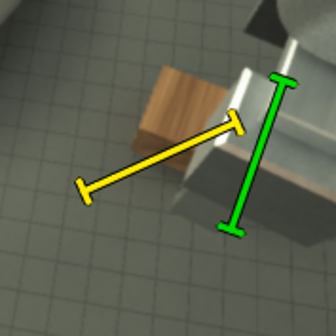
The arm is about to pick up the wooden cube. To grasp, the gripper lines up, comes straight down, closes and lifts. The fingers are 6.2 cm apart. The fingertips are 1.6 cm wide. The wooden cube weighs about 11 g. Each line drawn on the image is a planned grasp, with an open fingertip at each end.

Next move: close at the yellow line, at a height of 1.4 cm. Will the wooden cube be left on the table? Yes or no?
Yes
